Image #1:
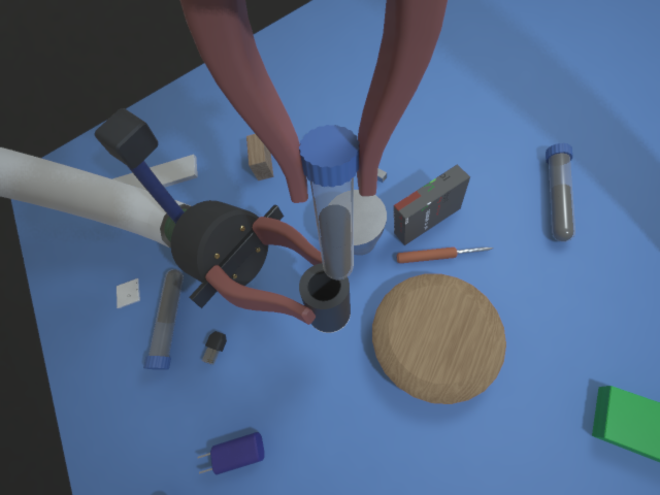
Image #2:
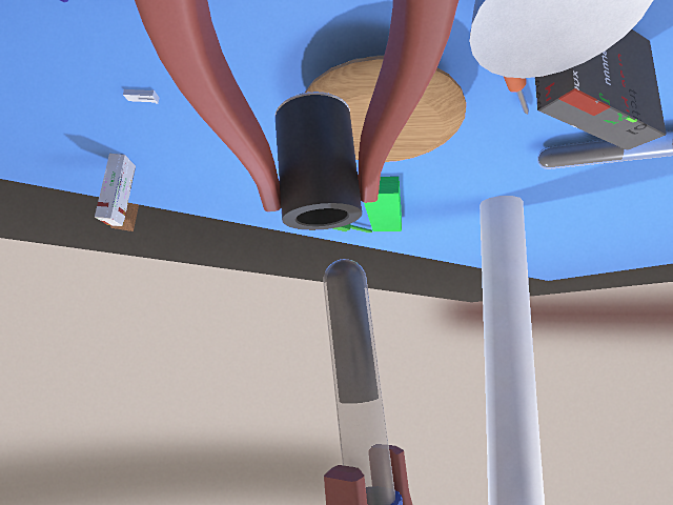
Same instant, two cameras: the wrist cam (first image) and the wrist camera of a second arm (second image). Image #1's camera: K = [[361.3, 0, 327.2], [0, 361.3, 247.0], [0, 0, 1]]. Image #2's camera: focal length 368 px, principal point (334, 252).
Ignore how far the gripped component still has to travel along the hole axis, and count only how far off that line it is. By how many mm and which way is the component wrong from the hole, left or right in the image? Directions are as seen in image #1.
11.4 mm right

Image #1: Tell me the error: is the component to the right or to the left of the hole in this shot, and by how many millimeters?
To the right, 11.4 millimeters

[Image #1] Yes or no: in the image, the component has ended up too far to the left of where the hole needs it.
No
